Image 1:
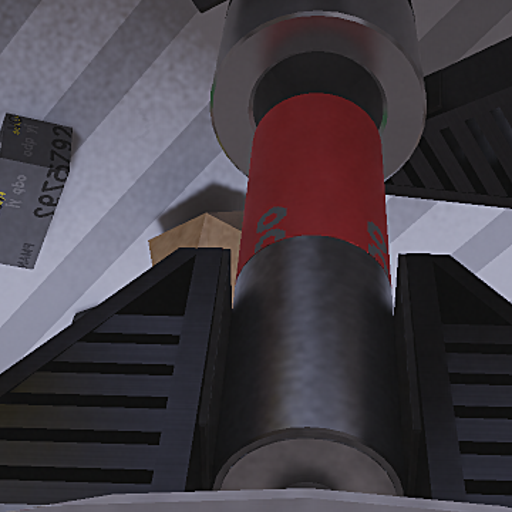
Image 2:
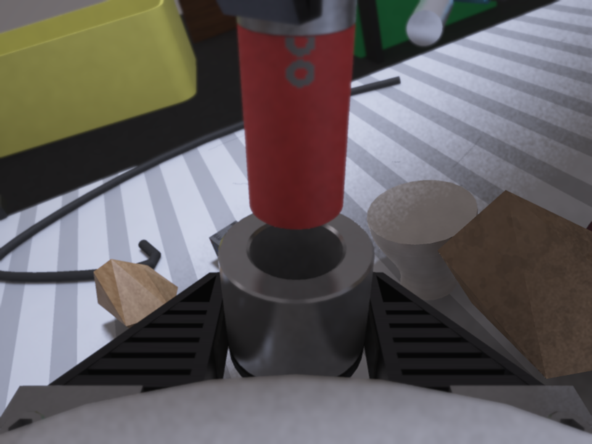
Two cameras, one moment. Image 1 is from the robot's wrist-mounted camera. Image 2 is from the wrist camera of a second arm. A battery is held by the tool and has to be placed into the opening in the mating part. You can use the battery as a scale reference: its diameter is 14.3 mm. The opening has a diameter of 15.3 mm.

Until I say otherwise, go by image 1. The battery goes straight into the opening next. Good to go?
Yes. It's lined up and straight, so slide it straight in.
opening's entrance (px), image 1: (317, 112)
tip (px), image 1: (317, 148)
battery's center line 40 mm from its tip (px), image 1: (310, 405)
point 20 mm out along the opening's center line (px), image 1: (315, 207)
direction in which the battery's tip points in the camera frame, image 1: [0.03, -0.50, 0.86]
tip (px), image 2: (296, 203)
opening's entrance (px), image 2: (296, 246)
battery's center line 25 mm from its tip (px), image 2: (296, 33)
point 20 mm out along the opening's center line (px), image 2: (296, 132)
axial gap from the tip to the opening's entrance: 0.0083 m
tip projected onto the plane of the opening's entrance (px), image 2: (296, 246)
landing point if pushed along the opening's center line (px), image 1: (317, 112)
